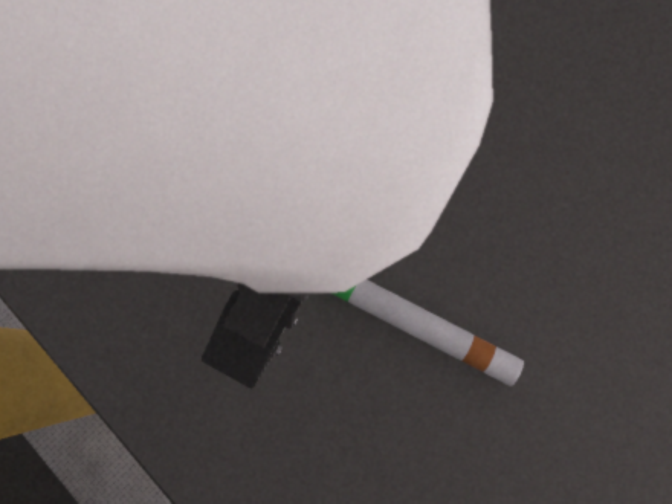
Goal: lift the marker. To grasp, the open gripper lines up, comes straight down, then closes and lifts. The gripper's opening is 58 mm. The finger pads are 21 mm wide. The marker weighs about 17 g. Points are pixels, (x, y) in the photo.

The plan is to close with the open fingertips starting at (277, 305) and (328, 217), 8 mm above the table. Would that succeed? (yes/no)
yes
